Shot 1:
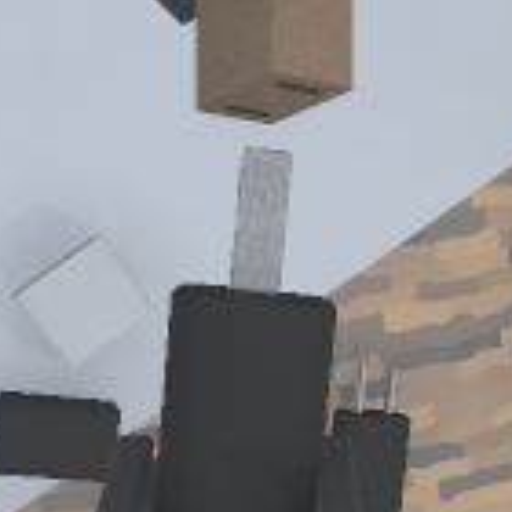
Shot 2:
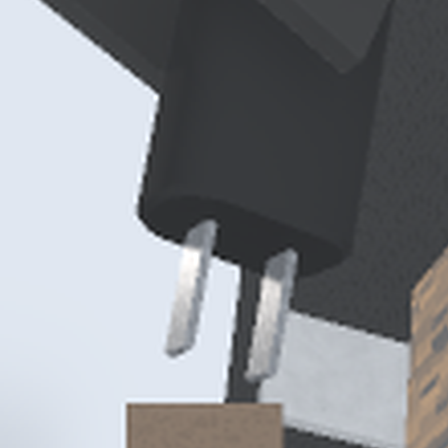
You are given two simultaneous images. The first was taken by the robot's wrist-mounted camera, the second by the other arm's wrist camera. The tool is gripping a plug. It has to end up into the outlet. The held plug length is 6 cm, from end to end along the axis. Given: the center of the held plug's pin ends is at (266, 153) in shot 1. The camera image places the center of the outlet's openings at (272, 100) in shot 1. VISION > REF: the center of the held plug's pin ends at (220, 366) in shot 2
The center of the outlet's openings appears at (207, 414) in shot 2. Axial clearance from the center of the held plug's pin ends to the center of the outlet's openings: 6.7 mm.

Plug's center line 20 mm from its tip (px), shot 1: (252, 302)
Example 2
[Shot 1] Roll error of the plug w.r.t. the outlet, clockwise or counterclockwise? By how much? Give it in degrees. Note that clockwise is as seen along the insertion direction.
29° counterclockwise
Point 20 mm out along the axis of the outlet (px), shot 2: (207, 273)
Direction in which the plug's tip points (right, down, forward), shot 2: [-0.17, 0.97, -0.17]
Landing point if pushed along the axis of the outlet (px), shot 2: (220, 414)
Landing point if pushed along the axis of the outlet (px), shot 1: (266, 103)
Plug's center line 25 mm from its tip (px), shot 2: (251, 195)
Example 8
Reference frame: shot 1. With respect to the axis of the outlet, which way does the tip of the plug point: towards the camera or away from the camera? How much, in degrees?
8° towards
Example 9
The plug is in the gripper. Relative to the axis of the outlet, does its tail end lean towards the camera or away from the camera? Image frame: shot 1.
Away
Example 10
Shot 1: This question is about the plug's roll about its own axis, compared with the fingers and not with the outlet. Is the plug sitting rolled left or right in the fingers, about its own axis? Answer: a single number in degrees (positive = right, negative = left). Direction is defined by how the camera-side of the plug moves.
4
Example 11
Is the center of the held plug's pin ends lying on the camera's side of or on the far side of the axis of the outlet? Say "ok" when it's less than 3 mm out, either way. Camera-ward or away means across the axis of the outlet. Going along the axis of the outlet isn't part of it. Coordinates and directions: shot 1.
ok
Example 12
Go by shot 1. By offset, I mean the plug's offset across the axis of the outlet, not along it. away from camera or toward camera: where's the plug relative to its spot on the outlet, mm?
away from camera, 1.6 mm
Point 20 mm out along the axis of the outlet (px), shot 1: (272, 250)
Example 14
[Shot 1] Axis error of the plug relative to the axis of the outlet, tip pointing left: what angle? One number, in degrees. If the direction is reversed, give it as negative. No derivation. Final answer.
-6
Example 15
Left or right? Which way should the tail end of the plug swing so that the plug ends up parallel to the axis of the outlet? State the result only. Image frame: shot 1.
Right
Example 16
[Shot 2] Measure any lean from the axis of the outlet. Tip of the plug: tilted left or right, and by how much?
Left by 10°
